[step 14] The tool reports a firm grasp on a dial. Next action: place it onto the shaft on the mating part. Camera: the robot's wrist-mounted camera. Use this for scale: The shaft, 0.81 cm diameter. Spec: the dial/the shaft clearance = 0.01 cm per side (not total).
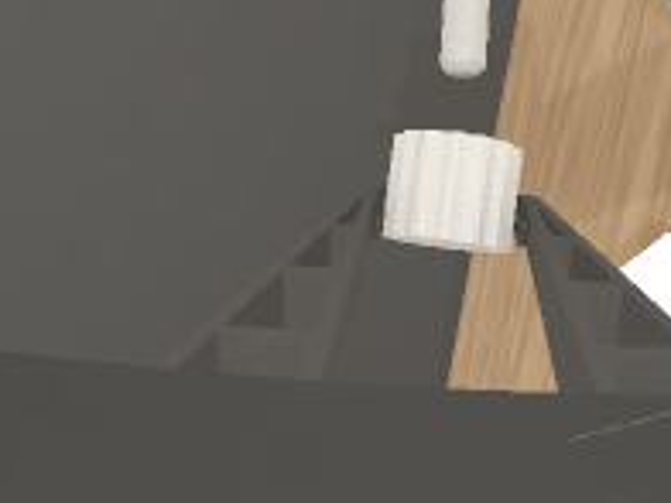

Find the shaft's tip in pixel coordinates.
[462, 73]
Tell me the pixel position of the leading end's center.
[458, 144]
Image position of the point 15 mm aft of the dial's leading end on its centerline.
[448, 225]
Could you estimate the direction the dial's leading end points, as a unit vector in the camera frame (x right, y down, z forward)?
[0.12, -0.99, 0.11]
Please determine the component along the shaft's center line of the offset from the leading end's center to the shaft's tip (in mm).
11.7 mm
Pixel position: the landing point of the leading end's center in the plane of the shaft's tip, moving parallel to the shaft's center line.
[462, 82]
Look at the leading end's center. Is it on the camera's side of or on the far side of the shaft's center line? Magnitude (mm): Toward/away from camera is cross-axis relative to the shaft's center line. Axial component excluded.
Unclear from this view: somewhere between 0.0 mm and 11.0 mm to the far side. A closer look or another angle would help.
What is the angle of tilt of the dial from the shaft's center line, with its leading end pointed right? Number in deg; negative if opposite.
+4
